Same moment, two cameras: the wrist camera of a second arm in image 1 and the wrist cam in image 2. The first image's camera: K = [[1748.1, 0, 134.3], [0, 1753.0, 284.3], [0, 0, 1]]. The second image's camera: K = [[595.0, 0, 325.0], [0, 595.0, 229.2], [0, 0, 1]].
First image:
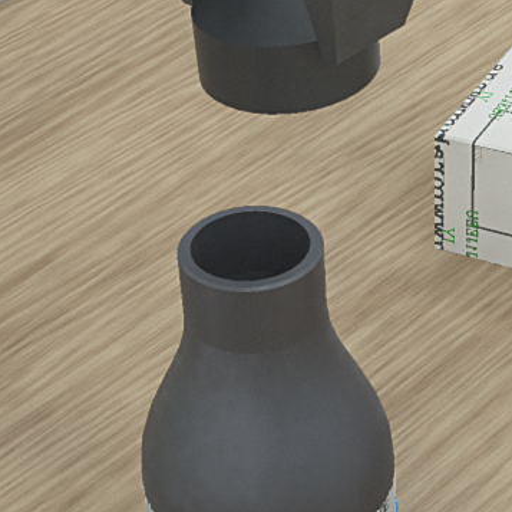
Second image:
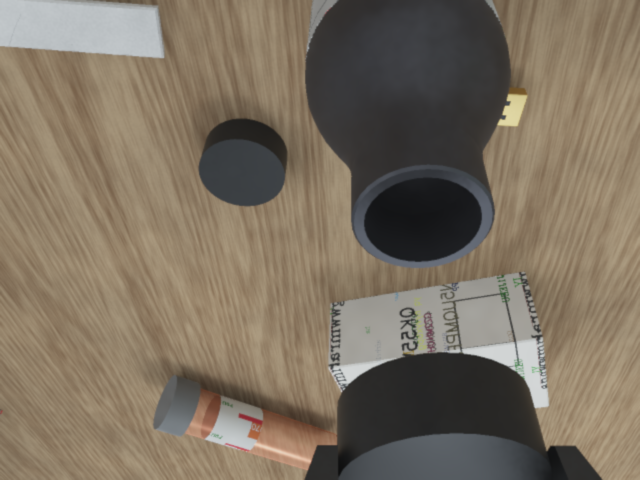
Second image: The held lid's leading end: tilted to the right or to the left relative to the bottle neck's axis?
left

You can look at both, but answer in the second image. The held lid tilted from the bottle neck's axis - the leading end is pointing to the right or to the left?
left

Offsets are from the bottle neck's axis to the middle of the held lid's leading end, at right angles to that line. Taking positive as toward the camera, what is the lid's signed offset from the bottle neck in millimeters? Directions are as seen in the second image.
-12 mm

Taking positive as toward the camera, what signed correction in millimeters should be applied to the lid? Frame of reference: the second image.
+12 mm

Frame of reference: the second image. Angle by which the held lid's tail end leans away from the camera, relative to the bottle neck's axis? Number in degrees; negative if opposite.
-1
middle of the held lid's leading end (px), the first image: (289, 68)
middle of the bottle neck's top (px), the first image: (250, 245)
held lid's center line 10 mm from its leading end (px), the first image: (284, 14)
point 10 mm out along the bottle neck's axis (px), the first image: (246, 197)
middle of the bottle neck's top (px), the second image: (422, 222)
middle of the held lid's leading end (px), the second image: (432, 406)
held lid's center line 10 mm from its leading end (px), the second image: (440, 468)
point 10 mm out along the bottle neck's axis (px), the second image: (427, 264)
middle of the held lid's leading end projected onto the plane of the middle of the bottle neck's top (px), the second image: (418, 267)
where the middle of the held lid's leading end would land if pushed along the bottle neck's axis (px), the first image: (297, 213)
